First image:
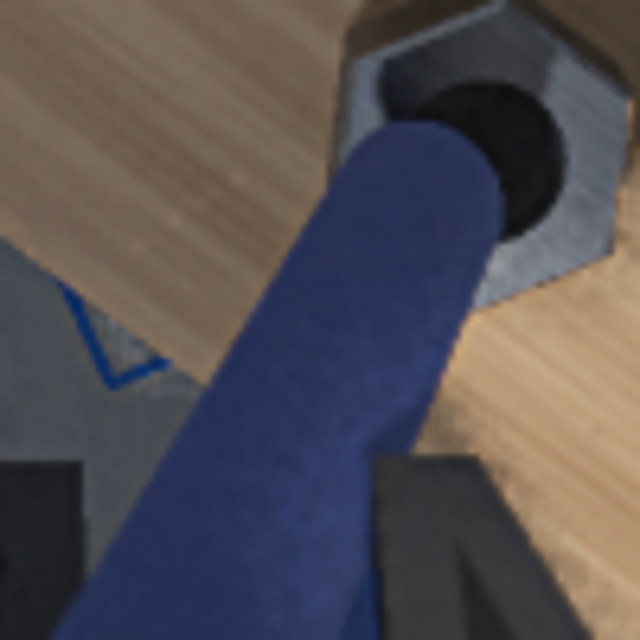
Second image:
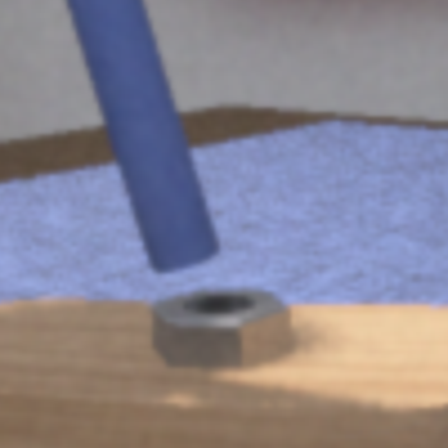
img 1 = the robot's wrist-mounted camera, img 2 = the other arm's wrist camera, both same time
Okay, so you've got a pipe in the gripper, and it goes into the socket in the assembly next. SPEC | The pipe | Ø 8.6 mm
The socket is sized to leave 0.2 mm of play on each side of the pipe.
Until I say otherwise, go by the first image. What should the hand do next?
Swing the pipe's back end 14.1 degrees right and 4.5 degrees away from the camera, pivoting on its leading end. Shift the pipe 4 mm right and 1 mm away from the camera. Then guide it straight in.
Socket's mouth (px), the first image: [483, 162]
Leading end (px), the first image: [418, 204]
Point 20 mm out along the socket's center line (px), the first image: [531, 319]
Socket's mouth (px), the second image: [220, 304]
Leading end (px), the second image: [186, 257]
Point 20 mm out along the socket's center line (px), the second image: [211, 140]
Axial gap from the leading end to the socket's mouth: 6 mm
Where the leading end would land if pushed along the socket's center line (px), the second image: [189, 308]
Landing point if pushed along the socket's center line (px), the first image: [408, 160]
